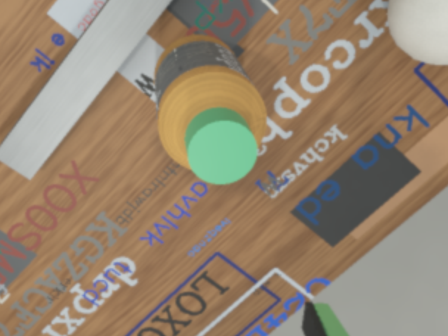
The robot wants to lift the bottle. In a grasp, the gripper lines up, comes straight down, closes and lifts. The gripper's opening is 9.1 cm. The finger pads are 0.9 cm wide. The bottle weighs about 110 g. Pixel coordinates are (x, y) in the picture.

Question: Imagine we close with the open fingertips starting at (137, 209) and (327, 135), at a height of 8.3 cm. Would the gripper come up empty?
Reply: Yes.
